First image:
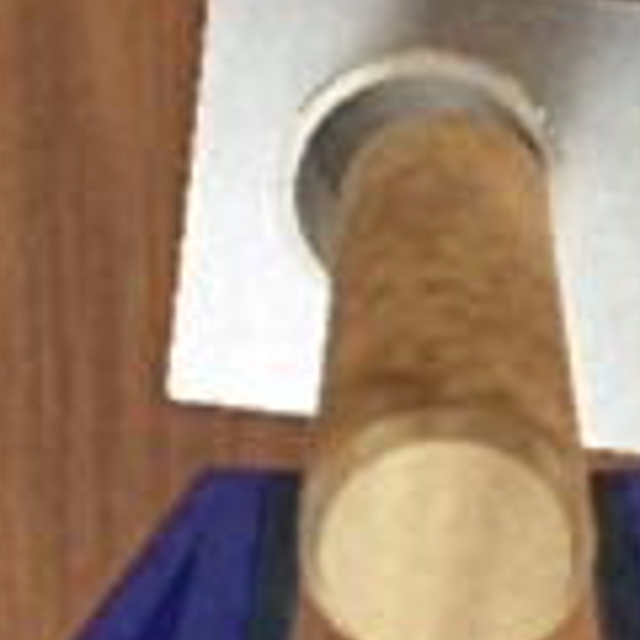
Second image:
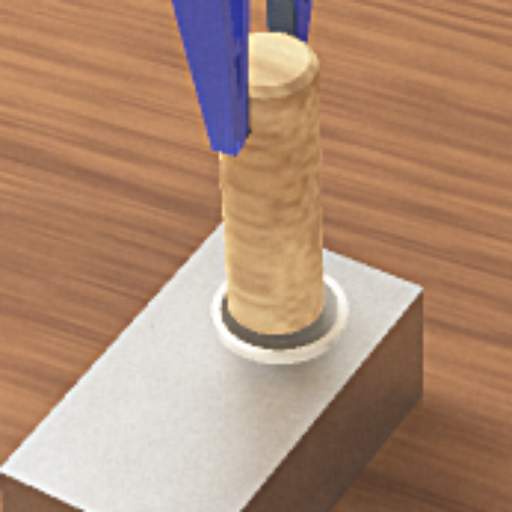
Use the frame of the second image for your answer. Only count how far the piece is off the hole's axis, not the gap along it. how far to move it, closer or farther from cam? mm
farther, 1.9 mm
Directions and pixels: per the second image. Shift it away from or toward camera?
Away
